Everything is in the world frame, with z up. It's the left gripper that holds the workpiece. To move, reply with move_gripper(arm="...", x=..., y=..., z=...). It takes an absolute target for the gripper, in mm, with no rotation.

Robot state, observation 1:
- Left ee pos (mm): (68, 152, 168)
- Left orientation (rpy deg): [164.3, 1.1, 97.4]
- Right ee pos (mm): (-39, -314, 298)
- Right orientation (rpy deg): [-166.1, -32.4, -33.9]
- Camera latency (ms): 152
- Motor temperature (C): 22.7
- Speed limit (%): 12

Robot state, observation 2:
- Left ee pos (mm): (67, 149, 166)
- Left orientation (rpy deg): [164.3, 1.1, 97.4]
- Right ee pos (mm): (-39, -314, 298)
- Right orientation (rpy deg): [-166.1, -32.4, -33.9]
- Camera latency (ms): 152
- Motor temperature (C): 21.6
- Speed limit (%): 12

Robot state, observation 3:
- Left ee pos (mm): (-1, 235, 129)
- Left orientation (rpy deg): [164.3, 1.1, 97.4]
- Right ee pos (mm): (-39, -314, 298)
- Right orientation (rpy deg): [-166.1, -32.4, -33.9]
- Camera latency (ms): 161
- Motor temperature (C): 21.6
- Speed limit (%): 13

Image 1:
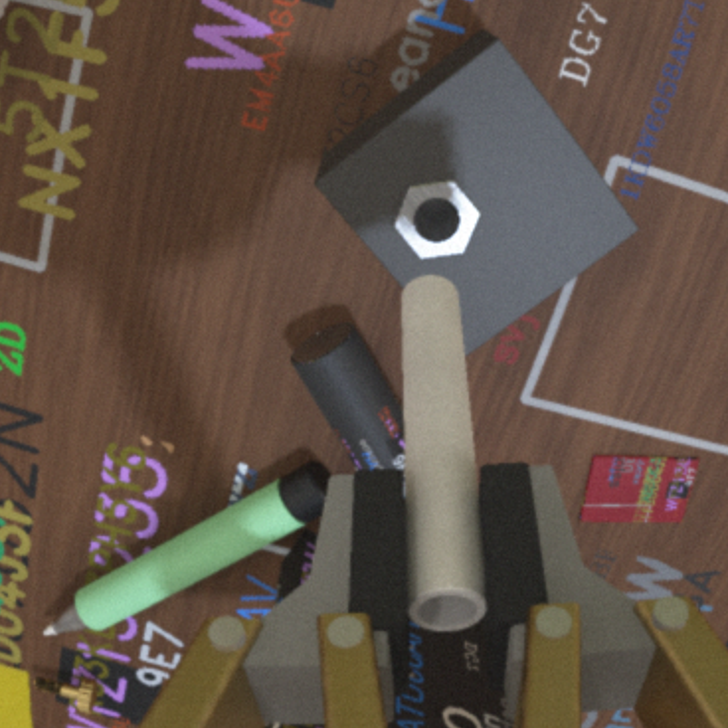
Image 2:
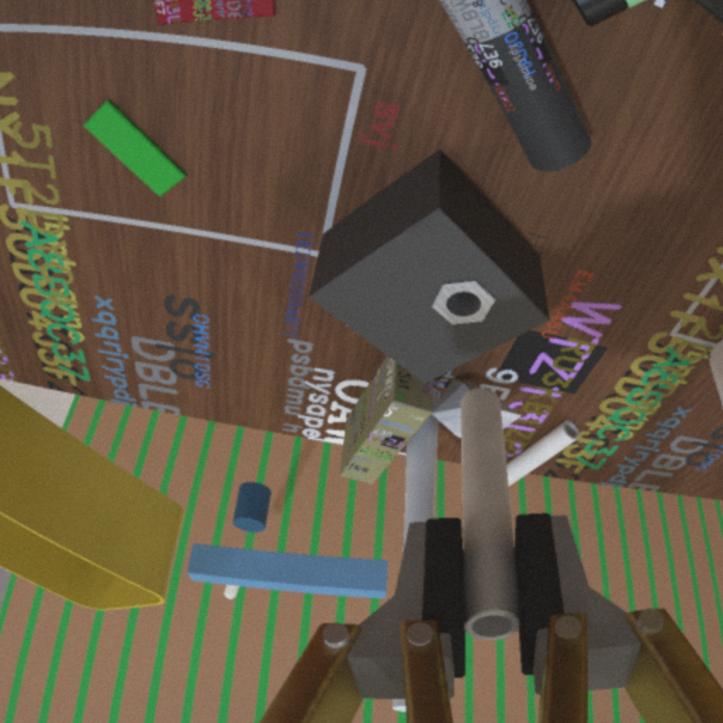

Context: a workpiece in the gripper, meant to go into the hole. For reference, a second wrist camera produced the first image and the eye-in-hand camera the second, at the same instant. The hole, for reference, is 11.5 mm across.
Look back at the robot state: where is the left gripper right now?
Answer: (-1, 235, 129)

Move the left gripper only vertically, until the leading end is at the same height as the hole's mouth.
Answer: move_gripper(arm="left", x=-1, y=235, z=86)

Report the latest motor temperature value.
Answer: 21.6 C
